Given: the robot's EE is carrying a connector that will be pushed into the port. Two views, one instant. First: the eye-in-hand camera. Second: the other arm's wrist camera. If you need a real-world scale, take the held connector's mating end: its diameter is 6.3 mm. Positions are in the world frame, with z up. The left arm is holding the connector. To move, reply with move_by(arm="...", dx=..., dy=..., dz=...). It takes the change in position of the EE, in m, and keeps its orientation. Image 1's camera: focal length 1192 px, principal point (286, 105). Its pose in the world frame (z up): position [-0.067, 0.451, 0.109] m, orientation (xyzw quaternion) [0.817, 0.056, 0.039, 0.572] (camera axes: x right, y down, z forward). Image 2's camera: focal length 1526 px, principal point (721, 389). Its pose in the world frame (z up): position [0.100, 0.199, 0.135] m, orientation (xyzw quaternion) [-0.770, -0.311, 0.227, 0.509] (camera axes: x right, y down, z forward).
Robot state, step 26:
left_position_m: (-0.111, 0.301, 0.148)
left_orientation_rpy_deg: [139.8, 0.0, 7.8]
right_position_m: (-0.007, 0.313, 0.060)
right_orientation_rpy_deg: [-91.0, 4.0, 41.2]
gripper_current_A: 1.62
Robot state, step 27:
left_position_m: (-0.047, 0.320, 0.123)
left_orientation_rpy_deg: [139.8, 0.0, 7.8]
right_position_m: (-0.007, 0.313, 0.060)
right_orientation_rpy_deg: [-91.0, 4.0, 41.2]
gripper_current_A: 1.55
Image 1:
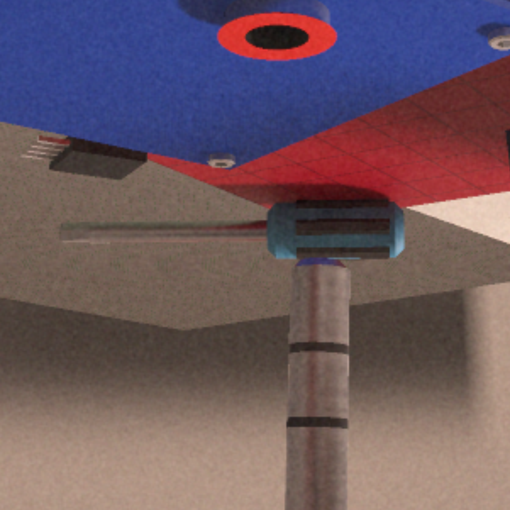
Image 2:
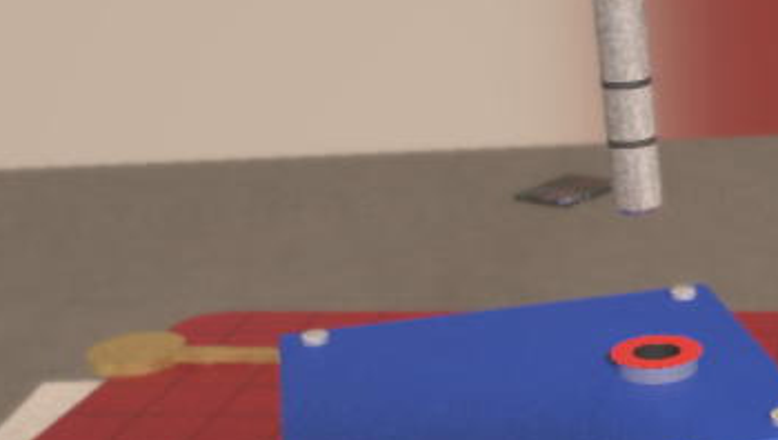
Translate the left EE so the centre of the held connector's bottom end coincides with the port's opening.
move_by(arm="left", dx=-0.006, dy=0.007, dz=-0.023)
